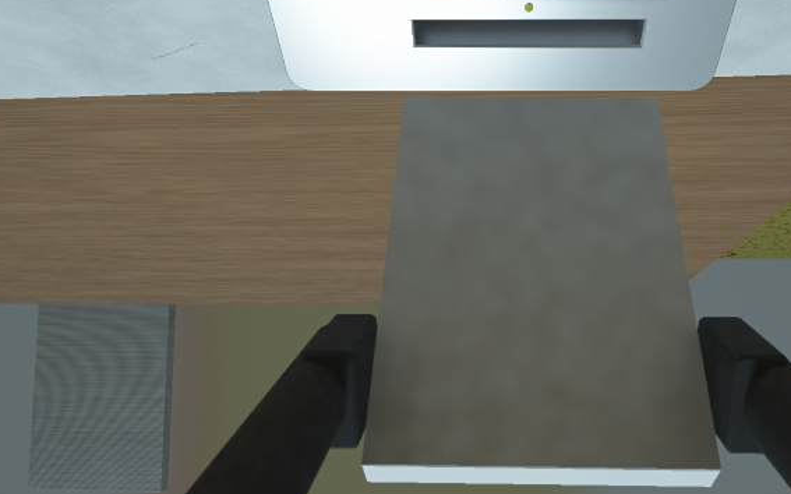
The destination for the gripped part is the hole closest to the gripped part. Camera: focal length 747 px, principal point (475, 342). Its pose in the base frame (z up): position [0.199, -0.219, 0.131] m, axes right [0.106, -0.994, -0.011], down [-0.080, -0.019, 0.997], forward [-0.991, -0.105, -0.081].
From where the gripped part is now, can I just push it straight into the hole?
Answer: Yes. It's lined up and straight, so guide it straight in.

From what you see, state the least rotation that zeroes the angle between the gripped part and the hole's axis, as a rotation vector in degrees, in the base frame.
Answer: [0, 0, 0]

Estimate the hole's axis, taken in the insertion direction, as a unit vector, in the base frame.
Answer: [-0.49, -0.06, -0.87]

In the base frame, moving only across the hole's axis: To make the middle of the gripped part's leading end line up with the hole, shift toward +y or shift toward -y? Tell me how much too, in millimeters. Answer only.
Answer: -y, 0.1 mm

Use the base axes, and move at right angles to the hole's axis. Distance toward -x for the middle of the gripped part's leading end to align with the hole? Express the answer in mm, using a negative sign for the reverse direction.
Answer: 0.0

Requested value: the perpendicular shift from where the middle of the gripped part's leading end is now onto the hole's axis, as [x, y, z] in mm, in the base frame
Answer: [0.0, -0.1, 0.0]

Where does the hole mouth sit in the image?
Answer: (527, 33)

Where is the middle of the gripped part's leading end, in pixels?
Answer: (529, 108)

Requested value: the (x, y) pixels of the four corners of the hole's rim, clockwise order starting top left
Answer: (412, 21), (645, 20), (640, 45), (415, 46)

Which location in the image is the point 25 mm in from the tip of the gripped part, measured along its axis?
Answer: (531, 195)

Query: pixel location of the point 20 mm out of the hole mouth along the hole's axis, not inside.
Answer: (529, 90)

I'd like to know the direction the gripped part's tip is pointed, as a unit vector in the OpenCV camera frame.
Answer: [0.02, -0.83, 0.56]

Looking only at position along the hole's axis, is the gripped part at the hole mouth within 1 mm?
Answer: no

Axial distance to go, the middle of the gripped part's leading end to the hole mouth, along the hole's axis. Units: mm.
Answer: 26.0 mm

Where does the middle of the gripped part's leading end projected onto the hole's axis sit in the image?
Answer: (530, 108)

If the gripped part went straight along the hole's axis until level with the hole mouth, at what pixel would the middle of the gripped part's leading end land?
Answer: (527, 33)
